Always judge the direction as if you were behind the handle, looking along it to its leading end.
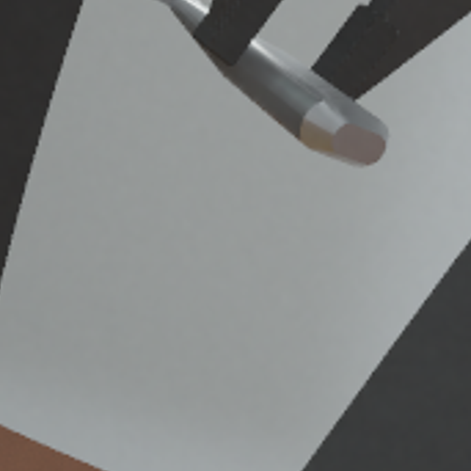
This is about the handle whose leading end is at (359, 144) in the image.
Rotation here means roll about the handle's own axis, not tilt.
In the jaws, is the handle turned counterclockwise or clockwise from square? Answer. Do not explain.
clockwise
